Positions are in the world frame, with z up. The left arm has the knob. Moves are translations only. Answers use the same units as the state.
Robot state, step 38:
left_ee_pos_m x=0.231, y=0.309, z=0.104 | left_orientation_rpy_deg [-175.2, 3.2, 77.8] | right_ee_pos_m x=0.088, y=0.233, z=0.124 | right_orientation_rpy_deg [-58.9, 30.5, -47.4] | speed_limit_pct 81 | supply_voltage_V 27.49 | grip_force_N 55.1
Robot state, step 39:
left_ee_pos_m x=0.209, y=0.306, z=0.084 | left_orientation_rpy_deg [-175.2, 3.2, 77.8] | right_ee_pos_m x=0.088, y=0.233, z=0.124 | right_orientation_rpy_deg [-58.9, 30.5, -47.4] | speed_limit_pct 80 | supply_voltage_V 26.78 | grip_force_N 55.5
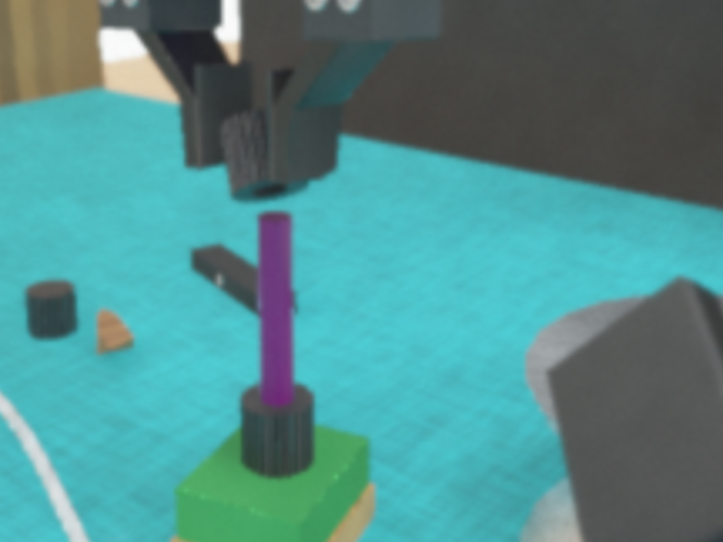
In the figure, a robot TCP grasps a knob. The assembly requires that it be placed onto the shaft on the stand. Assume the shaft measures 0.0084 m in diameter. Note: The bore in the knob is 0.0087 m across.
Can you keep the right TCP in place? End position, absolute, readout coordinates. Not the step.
x=0.088, y=0.233, z=0.124

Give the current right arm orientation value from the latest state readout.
[-58.9, 30.5, -47.4]
